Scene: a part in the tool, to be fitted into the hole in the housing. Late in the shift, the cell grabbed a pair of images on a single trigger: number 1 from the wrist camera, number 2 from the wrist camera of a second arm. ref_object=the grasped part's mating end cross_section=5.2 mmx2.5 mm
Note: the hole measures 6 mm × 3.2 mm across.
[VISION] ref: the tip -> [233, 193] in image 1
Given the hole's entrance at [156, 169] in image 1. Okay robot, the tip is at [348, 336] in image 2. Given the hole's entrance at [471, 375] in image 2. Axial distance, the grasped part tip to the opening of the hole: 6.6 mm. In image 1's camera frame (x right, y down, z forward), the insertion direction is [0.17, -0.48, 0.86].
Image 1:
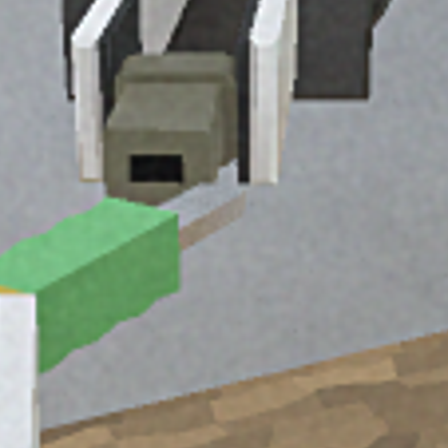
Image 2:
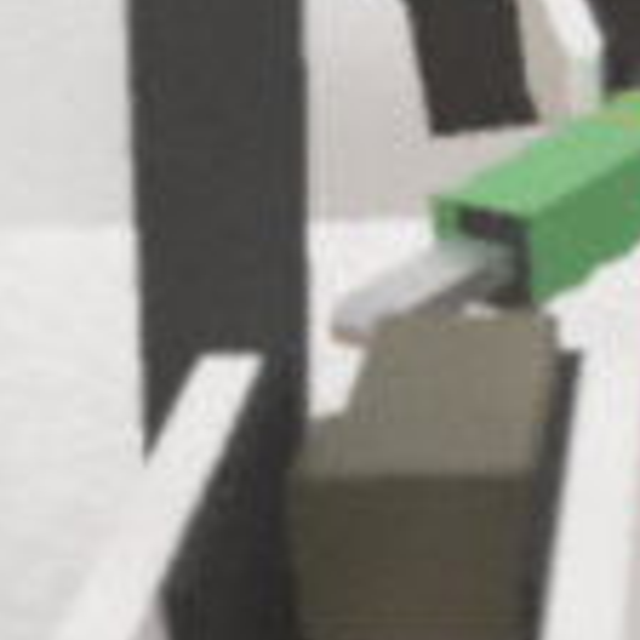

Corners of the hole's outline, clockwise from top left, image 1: [128, 154], [183, 155], [183, 183], [129, 182]
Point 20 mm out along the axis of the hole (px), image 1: [129, 241]
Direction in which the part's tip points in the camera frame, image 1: [0.63, -0.40, 0.67]
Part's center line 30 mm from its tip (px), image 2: [588, 193]
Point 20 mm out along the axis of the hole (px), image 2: [501, 256]
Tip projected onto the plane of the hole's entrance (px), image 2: [331, 378]
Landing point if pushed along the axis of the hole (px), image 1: [239, 170]

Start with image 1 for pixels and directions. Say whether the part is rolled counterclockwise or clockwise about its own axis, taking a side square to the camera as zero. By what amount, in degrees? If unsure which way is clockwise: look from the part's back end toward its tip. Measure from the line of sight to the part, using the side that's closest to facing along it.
Clockwise, 34°

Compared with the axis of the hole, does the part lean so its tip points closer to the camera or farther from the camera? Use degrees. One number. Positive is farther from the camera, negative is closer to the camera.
-9

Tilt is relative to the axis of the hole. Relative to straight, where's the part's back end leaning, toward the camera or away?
It's leaning away from the camera.

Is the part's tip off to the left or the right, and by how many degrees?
The right, 28°

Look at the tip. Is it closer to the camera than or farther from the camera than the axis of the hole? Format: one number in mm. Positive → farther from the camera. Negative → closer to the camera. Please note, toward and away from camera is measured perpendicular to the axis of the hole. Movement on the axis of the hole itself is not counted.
-3

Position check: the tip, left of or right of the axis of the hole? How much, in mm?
Right, 9 mm

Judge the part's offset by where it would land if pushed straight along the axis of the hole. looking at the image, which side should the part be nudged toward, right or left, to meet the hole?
left

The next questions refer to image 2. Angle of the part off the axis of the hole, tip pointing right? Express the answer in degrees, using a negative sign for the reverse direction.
-27

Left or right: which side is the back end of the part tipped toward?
Right
